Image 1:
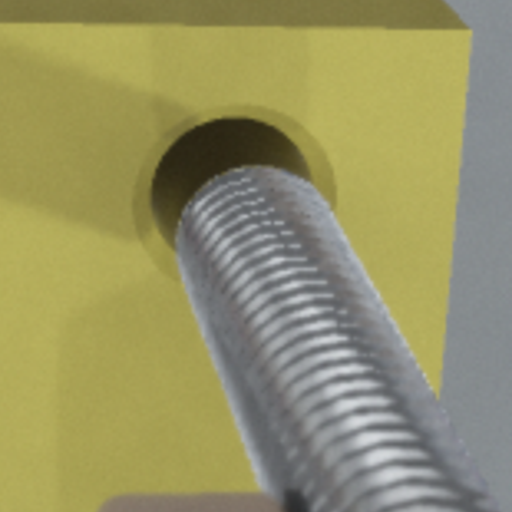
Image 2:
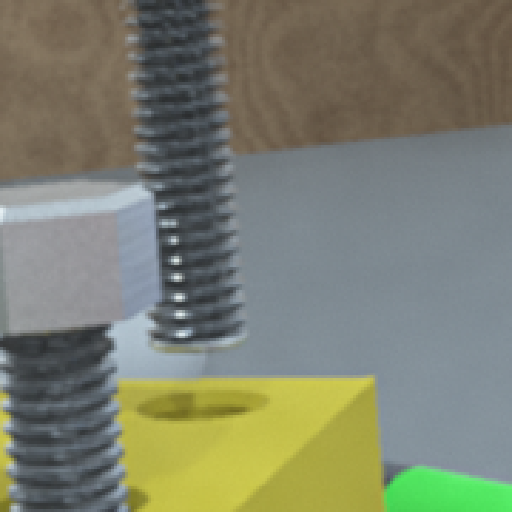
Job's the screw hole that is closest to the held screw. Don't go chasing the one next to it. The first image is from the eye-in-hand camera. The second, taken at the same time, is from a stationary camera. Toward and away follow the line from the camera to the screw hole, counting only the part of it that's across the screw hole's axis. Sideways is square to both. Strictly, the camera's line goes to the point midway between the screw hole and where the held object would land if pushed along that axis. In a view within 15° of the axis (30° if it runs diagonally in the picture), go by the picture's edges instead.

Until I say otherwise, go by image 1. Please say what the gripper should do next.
It's lined up and straight, so slide it straight in.
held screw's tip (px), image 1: [253, 238]
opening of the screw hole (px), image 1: [234, 201]
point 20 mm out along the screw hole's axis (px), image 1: [296, 334]
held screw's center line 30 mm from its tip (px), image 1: [364, 475]
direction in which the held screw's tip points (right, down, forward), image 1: [-0.05, -0.24, 0.97]
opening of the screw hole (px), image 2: [202, 404]
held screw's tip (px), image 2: [198, 343]
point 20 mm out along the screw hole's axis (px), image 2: [186, 199]
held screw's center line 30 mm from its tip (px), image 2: [174, 32]
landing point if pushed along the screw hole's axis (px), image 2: [203, 404]
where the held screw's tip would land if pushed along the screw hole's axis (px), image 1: [236, 202]
